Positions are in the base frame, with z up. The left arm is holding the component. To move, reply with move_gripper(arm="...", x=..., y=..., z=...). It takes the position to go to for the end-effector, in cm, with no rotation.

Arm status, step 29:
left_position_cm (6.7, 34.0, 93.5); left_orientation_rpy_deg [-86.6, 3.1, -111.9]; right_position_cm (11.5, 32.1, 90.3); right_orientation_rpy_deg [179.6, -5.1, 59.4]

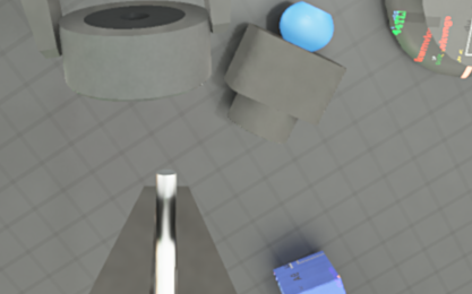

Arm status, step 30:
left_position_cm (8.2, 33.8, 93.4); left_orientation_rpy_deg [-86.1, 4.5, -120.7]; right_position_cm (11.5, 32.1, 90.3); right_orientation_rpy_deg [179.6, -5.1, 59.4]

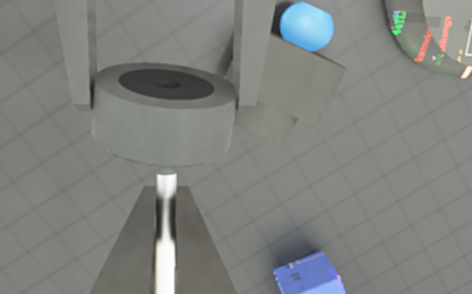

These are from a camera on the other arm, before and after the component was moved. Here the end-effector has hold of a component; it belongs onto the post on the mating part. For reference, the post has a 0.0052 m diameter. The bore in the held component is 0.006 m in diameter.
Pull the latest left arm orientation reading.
[-86.1, 4.5, -120.7]
